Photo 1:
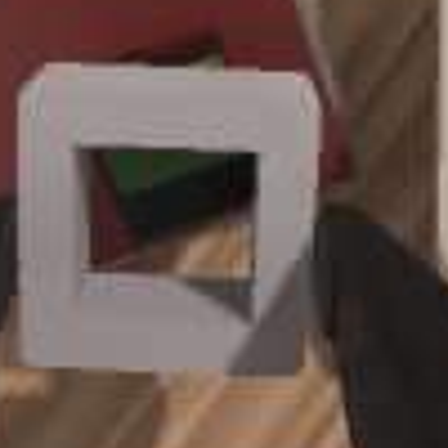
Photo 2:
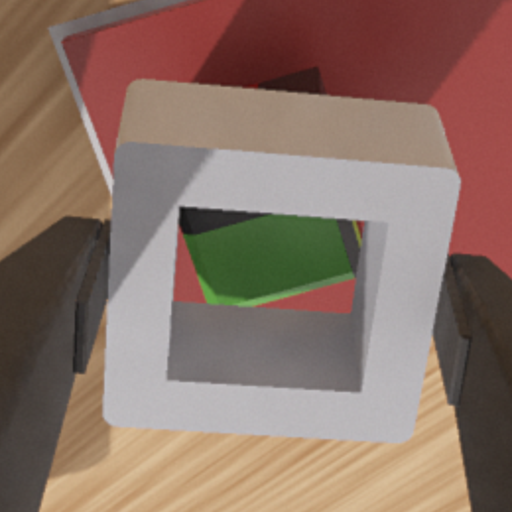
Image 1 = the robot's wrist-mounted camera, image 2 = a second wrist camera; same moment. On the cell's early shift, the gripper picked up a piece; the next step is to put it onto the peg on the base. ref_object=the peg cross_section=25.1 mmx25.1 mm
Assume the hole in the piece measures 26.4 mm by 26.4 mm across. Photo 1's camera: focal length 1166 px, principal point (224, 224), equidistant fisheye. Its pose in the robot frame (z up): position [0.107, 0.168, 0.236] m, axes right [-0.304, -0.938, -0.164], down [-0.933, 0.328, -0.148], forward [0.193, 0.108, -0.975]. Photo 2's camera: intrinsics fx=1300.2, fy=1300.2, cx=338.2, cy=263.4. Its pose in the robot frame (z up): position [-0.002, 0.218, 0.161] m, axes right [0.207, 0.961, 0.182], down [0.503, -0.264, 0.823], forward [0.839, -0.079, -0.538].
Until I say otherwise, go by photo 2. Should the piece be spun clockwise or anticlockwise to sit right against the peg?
anticlockwise

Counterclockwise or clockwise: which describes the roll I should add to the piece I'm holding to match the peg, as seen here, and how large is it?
Counterclockwise, 23°.

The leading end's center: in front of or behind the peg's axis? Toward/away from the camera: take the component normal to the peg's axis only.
In front

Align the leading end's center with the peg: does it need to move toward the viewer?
No

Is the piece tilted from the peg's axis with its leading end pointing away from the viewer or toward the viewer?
Toward

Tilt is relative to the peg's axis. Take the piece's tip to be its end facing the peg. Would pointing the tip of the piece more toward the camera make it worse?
Yes

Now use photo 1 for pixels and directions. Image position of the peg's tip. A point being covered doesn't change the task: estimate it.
(176, 165)

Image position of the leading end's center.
(171, 198)

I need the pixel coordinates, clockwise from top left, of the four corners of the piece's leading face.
(40, 62), (312, 72), (296, 326), (40, 315)

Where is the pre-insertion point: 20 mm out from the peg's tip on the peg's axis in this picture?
(175, 213)

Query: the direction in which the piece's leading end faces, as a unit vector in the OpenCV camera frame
[0.00, -0.30, 0.95]

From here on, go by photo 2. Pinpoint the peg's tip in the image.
(265, 228)

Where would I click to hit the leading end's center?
(271, 229)

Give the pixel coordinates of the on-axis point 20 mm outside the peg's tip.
(263, 284)

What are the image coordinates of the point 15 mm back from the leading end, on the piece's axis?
(273, 283)

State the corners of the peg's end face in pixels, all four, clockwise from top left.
(175, 183), (313, 144), (352, 272), (220, 308)

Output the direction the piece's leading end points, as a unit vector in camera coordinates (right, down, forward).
[-0.07, -0.50, 0.86]

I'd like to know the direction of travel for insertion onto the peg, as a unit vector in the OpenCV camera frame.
[-0.03, -0.40, 0.92]

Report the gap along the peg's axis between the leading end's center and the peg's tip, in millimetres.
7

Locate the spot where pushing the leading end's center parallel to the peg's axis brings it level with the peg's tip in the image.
(271, 211)

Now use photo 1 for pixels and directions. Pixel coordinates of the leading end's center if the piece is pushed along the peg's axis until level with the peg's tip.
(171, 181)
